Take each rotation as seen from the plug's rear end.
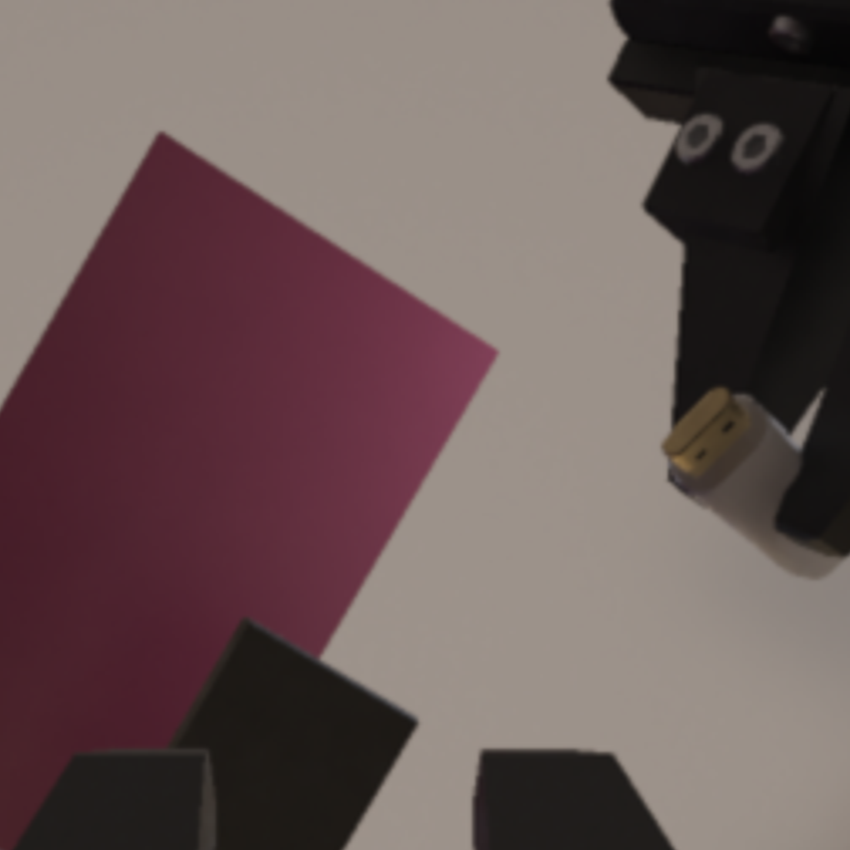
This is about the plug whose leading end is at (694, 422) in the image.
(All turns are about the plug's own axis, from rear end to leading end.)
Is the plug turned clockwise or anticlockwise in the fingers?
anticlockwise
